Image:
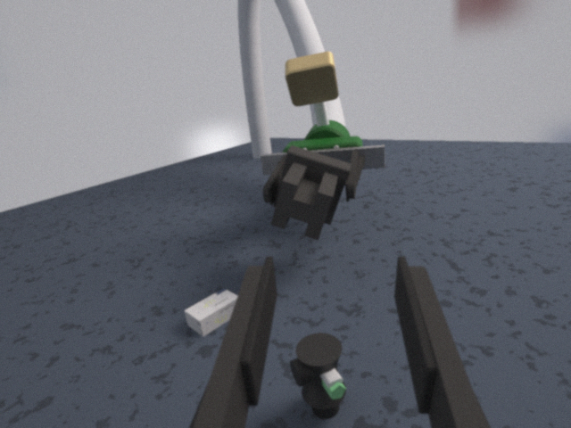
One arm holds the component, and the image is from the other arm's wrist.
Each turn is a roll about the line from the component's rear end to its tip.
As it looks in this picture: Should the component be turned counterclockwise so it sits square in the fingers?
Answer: Yes
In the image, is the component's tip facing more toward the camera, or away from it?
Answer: Toward
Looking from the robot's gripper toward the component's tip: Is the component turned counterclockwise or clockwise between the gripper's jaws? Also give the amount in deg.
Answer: Counterclockwise, 22°
